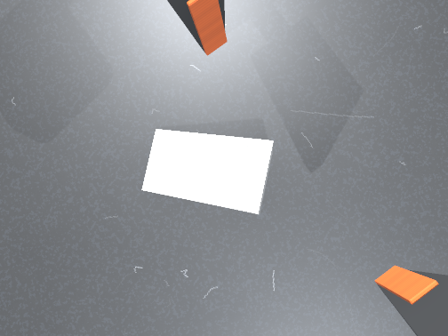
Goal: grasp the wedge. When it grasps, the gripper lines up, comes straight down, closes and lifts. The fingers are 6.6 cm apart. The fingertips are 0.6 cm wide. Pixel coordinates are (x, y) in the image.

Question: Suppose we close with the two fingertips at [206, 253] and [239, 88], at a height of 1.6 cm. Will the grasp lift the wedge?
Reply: Yes.
